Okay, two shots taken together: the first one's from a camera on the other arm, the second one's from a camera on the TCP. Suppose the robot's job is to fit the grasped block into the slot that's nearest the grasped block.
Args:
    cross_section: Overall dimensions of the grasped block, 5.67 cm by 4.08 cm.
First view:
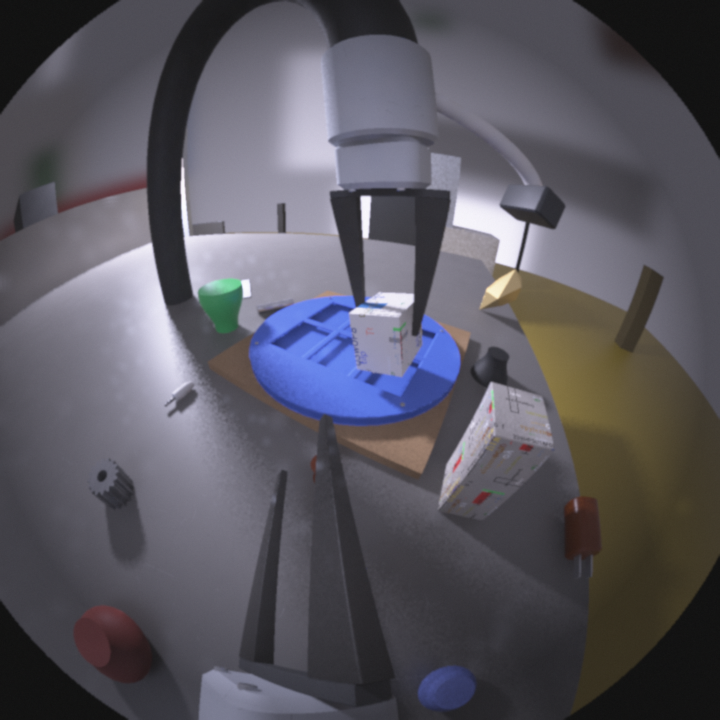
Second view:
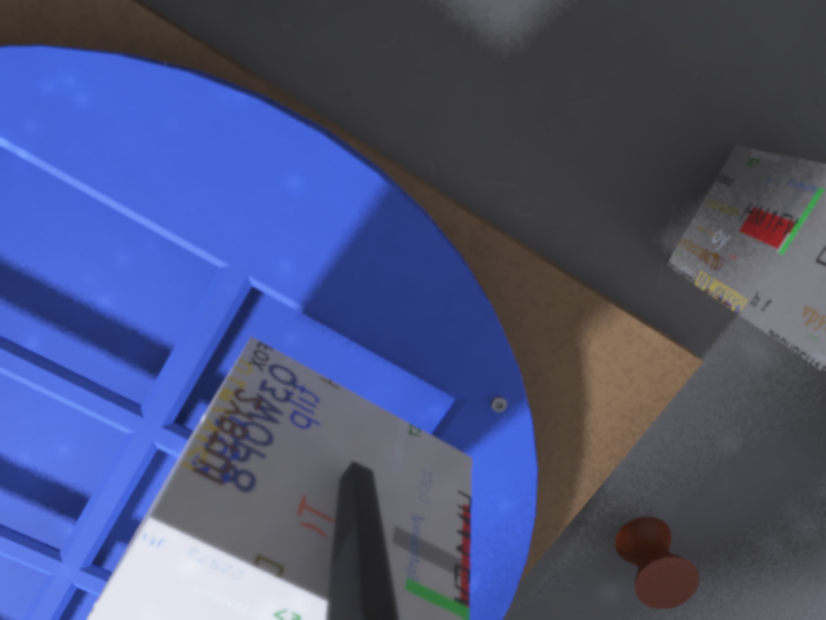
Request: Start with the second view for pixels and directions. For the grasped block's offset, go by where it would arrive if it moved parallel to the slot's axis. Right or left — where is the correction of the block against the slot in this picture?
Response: Left
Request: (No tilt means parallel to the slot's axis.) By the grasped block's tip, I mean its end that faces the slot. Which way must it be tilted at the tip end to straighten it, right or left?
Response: left
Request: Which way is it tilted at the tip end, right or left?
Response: right
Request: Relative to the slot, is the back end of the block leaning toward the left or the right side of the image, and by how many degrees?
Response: Toward the left side, 5 degrees
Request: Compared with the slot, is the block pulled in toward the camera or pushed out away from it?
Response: Pushed out
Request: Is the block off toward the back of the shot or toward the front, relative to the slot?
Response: Toward the back
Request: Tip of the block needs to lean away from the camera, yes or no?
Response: Yes
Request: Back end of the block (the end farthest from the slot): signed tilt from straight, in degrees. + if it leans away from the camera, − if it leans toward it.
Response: 11°
